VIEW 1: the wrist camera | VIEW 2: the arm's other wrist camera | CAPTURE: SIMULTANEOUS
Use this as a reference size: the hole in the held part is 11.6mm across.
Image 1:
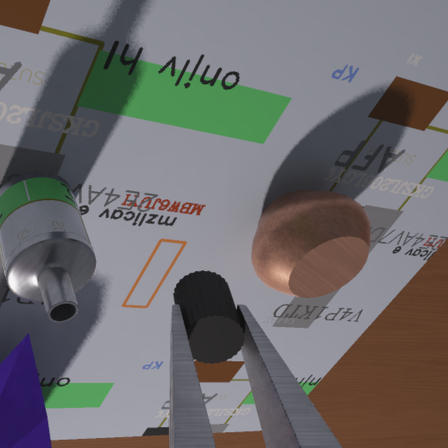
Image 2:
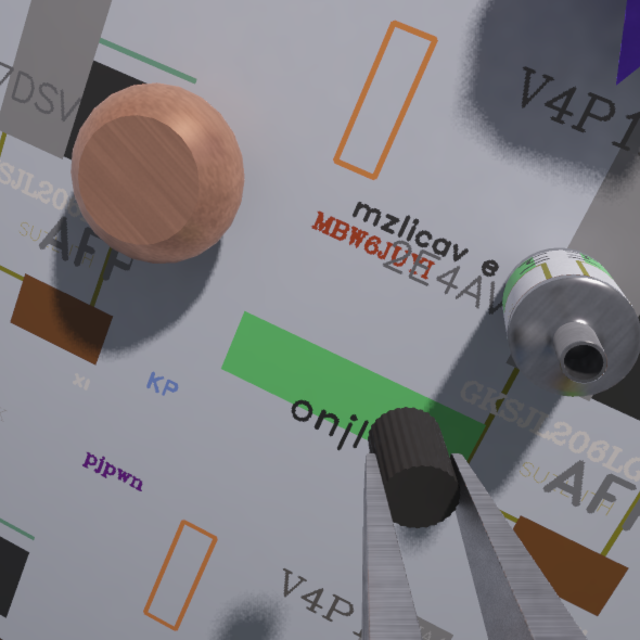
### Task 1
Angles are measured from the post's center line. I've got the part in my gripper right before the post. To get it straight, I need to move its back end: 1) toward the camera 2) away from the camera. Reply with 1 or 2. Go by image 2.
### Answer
1
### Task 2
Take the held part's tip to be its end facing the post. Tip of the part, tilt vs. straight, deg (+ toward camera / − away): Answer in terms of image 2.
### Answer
14°
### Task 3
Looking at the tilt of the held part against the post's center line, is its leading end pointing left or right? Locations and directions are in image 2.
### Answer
left
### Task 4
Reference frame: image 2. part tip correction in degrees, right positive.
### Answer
12
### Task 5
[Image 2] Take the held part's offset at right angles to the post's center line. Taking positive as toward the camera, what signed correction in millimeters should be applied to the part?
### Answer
+10.8 mm
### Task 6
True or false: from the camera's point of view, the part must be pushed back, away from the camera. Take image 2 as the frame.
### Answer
False
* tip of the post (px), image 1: (63, 312)
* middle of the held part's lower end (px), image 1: (201, 293)
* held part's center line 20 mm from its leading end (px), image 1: (213, 339)
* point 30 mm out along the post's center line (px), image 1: (85, 394)
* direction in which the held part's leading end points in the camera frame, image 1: [0.00, -0.42, 0.91]
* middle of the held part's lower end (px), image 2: (404, 437)
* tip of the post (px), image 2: (583, 362)
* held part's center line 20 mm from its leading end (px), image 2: (419, 496)
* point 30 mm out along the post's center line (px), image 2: (604, 413)
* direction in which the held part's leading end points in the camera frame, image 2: [0.00, -0.42, 0.91]
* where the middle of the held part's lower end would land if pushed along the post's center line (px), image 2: (408, 409)
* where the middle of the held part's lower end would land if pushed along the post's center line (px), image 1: (181, 255)
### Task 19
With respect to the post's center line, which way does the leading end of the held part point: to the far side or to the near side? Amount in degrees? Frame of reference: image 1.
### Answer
far side, 16°
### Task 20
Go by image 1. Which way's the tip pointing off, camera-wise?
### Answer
Away from the camera.
